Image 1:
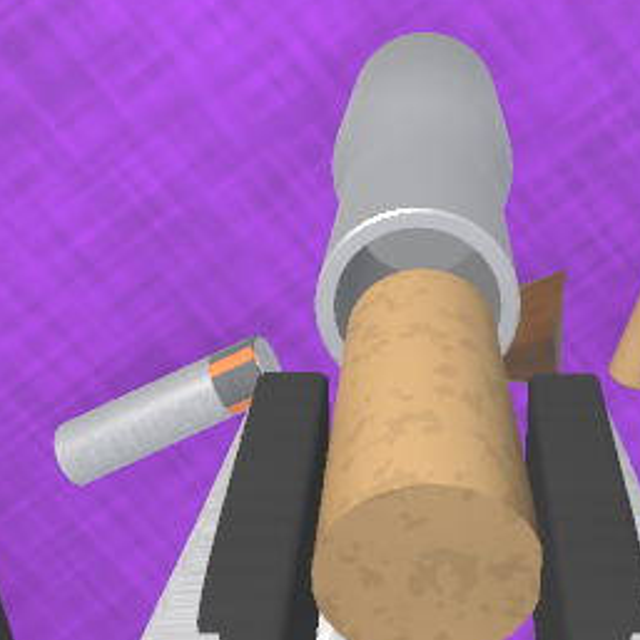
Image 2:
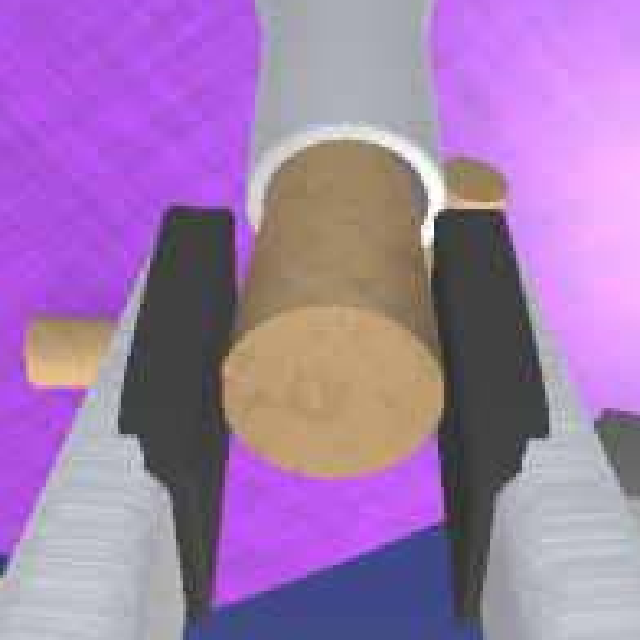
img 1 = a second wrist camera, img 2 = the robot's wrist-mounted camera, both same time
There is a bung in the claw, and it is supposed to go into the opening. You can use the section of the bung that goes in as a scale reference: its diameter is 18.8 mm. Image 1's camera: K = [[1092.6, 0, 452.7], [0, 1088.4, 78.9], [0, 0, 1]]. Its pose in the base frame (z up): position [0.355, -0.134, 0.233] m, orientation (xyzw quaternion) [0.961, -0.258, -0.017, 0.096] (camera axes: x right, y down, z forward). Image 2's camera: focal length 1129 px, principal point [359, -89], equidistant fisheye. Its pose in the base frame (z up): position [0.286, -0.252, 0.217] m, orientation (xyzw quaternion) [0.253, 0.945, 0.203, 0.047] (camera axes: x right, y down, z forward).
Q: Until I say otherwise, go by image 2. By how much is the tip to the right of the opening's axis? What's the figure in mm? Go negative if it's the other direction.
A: -0.5

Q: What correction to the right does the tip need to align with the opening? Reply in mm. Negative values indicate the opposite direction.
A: 0.5

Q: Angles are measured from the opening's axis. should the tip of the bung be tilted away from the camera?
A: no

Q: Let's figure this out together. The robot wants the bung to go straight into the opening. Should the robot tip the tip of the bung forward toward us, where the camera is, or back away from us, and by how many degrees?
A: Forward toward us, 10 degrees.

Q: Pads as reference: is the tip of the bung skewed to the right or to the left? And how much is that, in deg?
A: 2° right

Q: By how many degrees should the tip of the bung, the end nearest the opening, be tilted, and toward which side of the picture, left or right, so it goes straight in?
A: 2° to the left

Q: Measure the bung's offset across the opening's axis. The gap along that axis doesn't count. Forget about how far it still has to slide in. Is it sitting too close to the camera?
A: Yes

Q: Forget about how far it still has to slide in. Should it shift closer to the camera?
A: No
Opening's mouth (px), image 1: [417, 307]
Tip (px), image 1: [421, 333]
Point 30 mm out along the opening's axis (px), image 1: [413, 438]
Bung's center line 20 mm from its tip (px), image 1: [425, 450]
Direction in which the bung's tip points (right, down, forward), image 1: [-0.04, -0.36, 0.93]
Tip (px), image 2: [342, 205]
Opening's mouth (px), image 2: [346, 206]
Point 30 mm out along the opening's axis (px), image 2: [347, 394]
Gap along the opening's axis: 2.6 mm
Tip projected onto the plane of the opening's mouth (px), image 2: [341, 192]
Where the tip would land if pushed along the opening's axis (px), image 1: [421, 324]

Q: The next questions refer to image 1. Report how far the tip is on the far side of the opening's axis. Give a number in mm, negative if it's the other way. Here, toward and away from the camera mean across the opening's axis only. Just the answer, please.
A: 2.1

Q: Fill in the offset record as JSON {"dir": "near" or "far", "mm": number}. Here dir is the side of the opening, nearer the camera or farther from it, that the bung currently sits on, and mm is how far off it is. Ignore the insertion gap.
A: {"dir": "far", "mm": 2.1}
